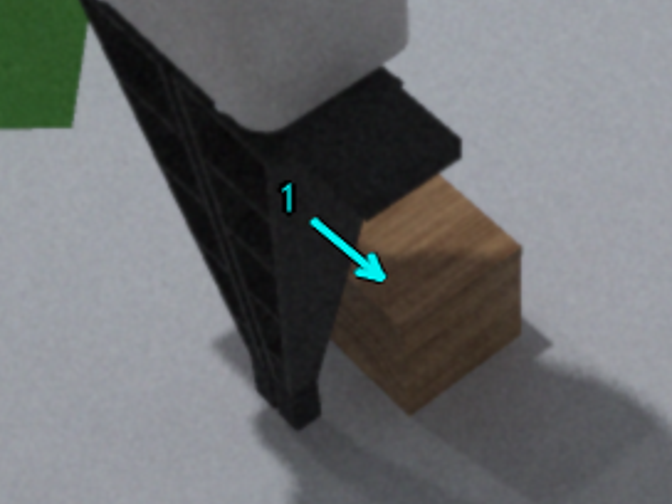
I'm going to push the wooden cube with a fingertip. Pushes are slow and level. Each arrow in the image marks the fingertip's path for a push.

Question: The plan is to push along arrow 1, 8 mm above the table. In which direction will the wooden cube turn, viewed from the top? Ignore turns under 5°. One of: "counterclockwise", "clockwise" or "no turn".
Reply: no turn
